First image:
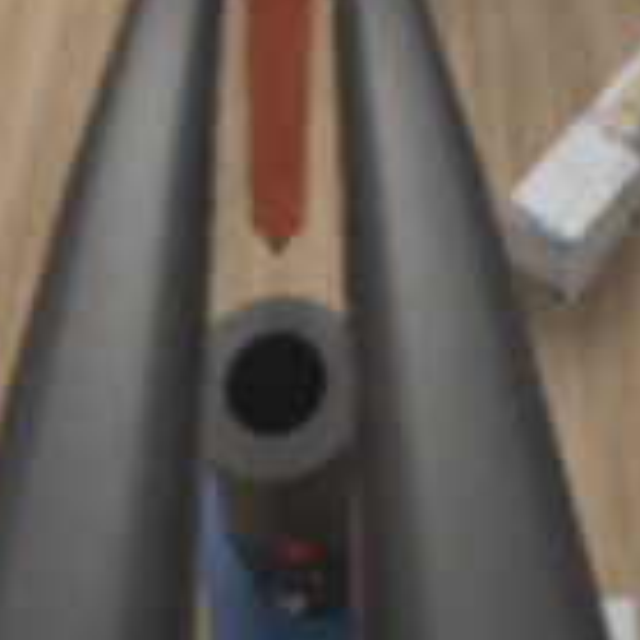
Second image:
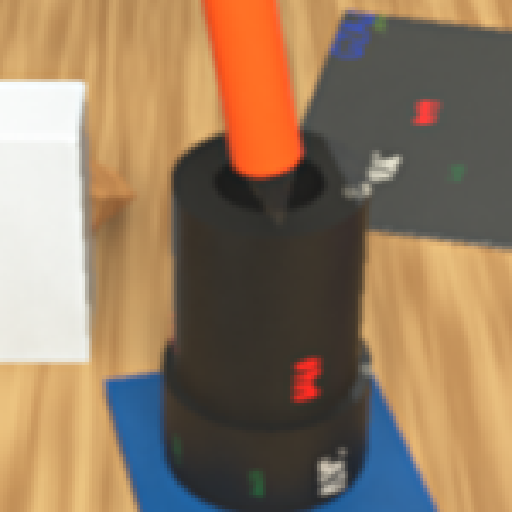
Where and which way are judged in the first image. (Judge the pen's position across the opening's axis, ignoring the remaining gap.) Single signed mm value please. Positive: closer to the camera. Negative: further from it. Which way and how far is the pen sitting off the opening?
-17.9
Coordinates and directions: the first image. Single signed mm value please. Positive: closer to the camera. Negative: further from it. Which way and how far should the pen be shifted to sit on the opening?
17.9
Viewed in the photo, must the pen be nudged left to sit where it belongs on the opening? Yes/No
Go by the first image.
Yes
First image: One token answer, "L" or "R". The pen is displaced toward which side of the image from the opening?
R
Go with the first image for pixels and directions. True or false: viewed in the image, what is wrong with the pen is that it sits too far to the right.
True
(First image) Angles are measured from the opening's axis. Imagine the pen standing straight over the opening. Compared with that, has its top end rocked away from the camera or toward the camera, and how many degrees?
Toward the camera, 3 degrees.
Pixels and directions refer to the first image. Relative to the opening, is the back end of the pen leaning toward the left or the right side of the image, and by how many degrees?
Toward the right side, 9 degrees
